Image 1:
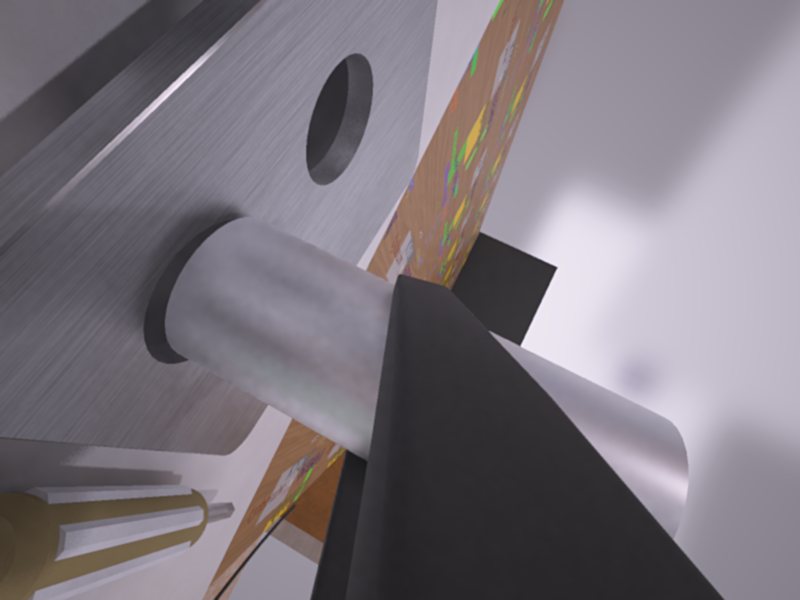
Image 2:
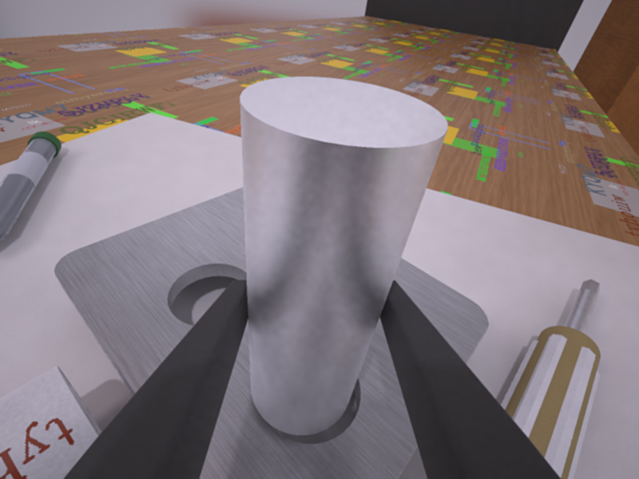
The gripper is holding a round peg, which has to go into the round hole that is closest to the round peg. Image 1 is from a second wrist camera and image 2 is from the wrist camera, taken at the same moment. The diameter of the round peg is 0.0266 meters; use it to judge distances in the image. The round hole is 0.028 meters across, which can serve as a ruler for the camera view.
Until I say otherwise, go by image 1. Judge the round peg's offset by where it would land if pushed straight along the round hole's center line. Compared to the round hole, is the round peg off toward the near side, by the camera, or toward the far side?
Toward the near side, 1.2 mm.

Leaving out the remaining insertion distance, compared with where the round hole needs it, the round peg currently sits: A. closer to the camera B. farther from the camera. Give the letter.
A

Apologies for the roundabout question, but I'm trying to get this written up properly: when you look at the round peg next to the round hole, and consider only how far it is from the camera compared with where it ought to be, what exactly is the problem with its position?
It's too close to the camera

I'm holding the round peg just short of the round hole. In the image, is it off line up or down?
up

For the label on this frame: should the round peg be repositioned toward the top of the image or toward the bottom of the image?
Bottom
